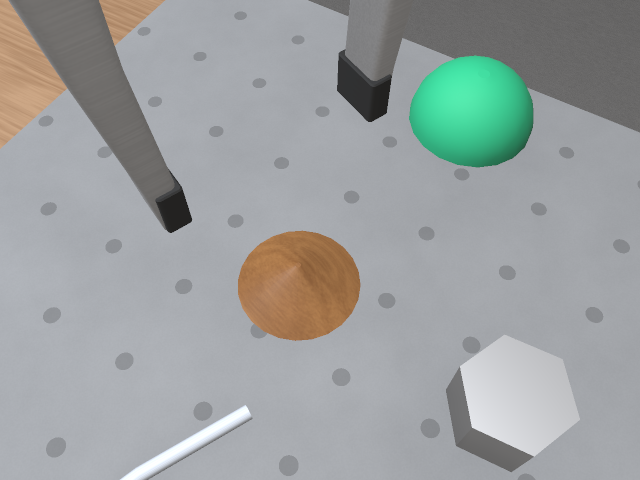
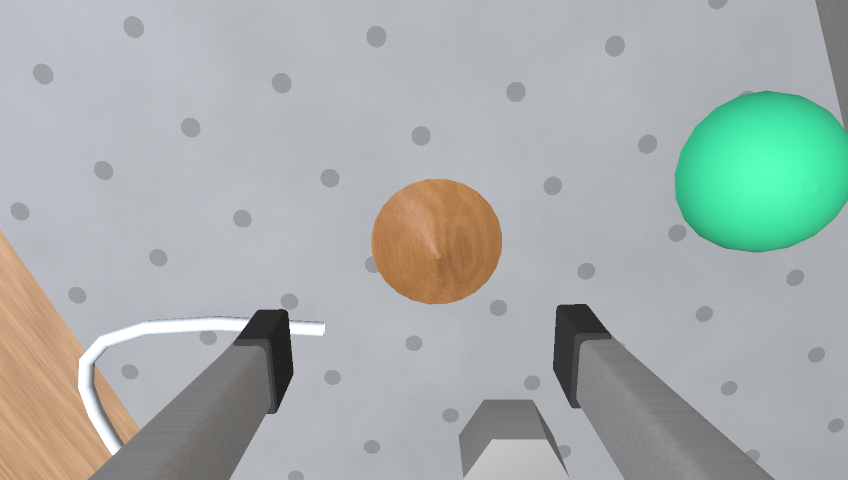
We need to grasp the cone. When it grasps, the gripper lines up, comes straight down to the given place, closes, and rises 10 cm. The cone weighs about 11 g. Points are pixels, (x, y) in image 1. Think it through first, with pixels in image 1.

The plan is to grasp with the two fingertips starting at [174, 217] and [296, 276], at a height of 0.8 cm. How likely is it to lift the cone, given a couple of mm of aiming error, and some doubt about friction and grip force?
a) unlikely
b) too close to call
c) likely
Way in: a finger hits the cone at [299, 263].
Answer: a
